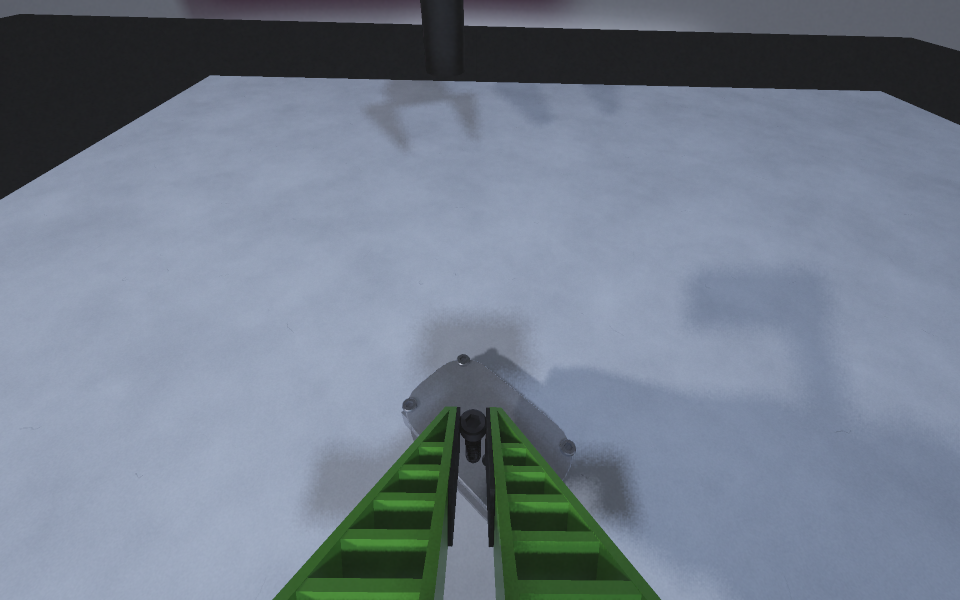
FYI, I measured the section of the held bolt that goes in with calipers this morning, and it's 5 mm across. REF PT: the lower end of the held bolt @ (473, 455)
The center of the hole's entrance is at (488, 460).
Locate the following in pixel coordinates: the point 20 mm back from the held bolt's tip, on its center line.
(473, 428)

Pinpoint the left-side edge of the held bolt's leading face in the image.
(465, 455)

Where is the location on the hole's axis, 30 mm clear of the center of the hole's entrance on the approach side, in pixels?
(492, 424)

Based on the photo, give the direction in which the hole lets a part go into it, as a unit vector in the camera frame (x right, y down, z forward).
[-0.02, 0.69, 0.72]

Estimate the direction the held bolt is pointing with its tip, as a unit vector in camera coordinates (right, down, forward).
[-0.01, 0.70, 0.72]

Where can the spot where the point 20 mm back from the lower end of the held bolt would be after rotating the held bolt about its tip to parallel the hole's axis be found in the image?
(473, 429)

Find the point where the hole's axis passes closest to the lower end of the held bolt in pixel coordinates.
(491, 437)

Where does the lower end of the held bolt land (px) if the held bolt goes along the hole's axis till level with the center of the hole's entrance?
(472, 476)

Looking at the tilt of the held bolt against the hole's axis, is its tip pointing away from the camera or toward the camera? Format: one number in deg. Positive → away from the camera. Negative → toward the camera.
-1

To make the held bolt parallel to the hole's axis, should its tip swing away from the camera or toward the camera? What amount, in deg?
Away, 1°

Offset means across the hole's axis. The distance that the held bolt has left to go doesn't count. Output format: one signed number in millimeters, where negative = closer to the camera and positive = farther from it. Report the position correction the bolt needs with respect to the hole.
6
